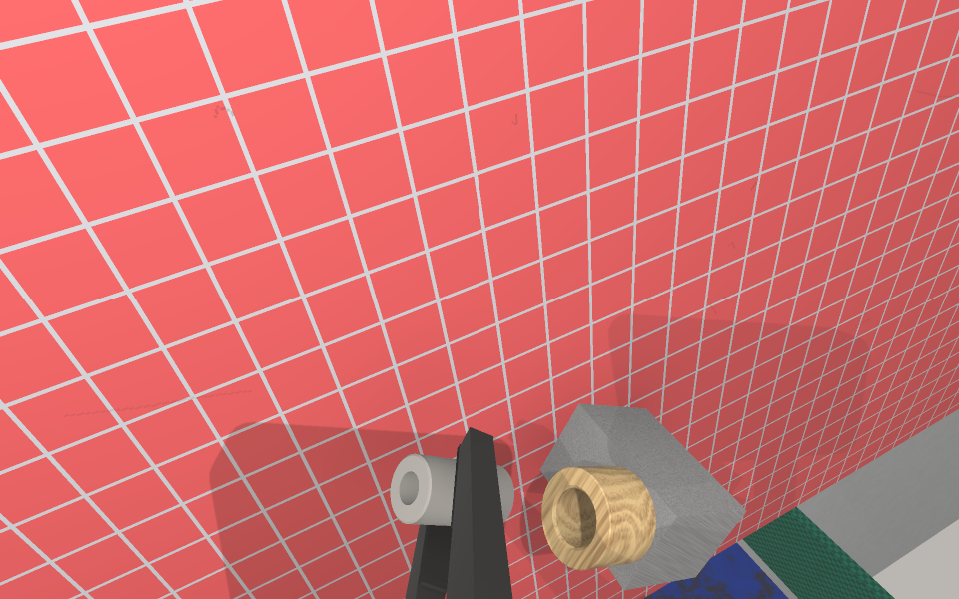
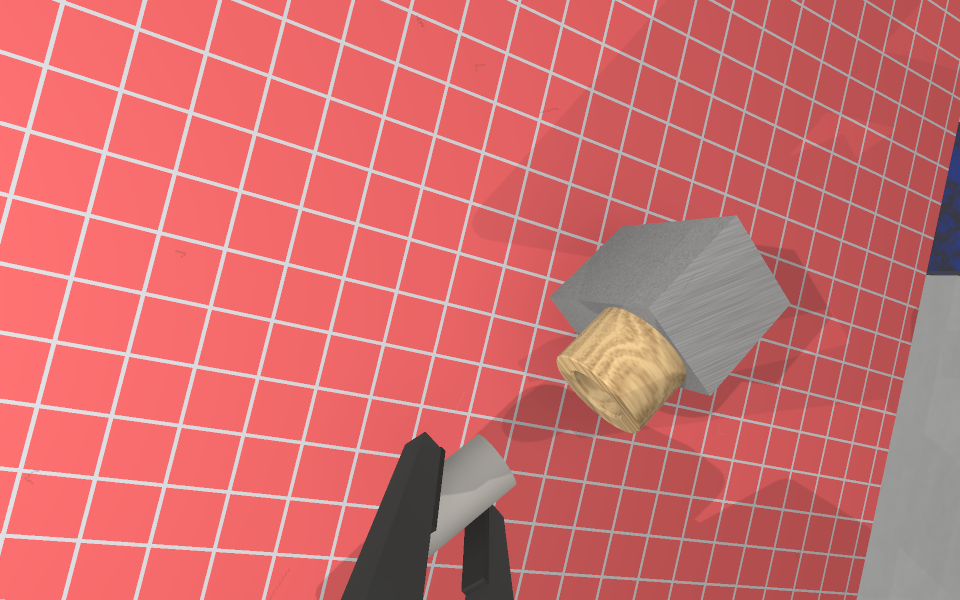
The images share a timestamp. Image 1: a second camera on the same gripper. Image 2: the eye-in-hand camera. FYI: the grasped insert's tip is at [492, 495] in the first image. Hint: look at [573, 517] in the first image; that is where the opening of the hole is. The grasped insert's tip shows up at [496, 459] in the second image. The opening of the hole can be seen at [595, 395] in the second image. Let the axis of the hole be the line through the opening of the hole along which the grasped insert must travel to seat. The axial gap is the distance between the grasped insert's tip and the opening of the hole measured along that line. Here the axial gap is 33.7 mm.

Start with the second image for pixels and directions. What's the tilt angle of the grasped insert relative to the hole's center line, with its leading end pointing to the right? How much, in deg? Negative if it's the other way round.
7.0

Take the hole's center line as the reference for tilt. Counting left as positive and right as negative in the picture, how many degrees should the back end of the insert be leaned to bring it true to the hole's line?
-7.0°

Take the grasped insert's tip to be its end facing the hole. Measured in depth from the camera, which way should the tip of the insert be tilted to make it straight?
Toward the camera

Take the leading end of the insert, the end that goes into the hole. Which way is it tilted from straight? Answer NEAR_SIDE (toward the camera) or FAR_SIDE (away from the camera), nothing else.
FAR_SIDE

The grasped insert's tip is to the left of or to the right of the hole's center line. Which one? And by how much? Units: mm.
left, 7.8 mm

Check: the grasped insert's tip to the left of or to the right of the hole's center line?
left

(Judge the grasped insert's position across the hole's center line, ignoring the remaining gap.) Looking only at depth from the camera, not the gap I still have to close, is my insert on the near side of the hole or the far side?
It's on the far side.
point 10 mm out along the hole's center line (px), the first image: [550, 519]
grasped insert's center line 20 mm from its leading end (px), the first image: [439, 491]
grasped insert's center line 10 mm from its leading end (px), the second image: [468, 482]
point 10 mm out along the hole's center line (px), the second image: [572, 419]
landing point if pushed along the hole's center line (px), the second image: [575, 377]
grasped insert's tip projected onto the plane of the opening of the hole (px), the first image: [575, 492]
